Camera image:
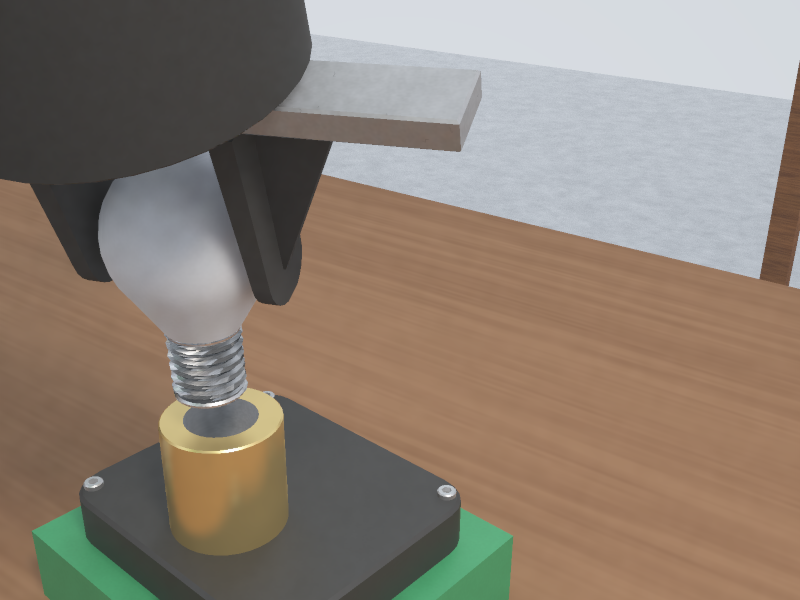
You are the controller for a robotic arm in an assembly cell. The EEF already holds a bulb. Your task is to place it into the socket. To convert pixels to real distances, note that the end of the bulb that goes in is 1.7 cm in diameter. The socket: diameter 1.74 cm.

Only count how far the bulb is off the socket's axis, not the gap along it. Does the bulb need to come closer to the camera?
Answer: No.

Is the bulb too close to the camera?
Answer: Yes.

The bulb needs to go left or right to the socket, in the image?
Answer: Right

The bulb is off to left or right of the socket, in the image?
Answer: Left

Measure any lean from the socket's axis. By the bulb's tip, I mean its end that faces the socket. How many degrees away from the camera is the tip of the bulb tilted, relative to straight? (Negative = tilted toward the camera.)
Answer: 2°
